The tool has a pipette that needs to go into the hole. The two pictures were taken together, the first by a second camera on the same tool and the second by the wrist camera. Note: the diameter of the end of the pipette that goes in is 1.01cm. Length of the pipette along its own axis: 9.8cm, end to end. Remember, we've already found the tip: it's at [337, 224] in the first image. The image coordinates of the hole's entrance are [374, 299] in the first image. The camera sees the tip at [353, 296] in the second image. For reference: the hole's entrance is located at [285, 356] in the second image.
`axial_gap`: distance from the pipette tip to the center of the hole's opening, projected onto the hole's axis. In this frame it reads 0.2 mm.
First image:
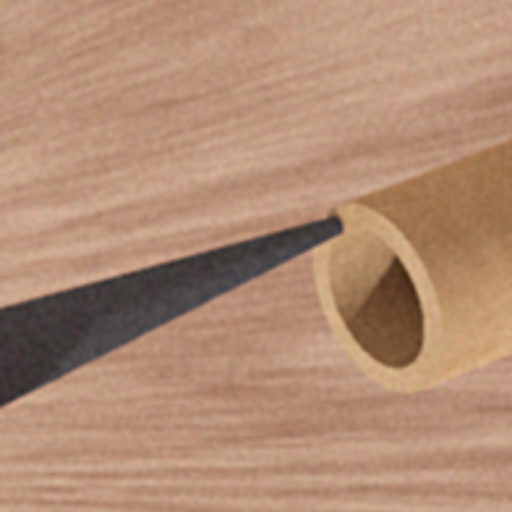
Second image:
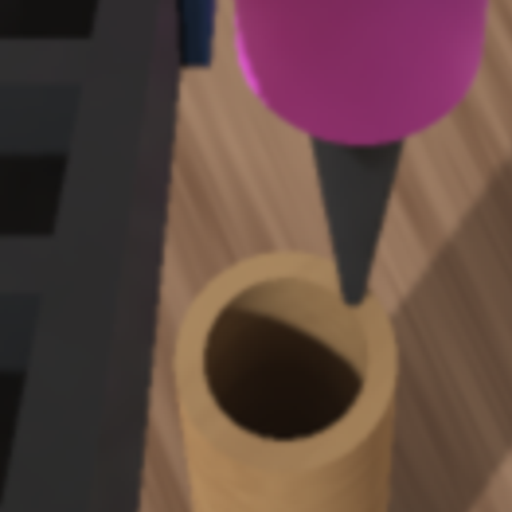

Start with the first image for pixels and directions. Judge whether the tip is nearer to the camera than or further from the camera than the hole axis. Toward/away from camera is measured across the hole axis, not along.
further

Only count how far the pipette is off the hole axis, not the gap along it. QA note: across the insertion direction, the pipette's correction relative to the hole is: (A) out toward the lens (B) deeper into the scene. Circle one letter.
A

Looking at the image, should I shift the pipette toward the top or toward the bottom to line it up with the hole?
Shift it toward the bottom of the image.

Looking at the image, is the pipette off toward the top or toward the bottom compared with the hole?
It's off toward the top of the image.
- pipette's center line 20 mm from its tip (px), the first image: [154, 296]
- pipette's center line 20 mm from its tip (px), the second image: [355, 186]
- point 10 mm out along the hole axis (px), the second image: [283, 305]
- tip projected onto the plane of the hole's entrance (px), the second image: [353, 297]
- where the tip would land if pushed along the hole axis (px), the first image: [339, 224]

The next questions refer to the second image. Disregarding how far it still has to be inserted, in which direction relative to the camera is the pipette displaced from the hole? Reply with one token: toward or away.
away

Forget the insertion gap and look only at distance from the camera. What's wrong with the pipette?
Too far from the camera.
